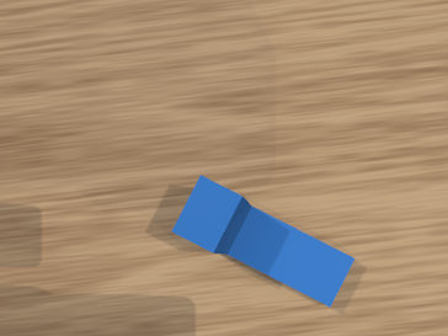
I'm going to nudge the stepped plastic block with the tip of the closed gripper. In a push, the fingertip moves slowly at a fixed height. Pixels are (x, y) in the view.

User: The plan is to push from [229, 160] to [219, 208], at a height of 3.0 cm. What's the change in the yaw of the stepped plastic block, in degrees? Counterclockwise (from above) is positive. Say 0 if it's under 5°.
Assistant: 21
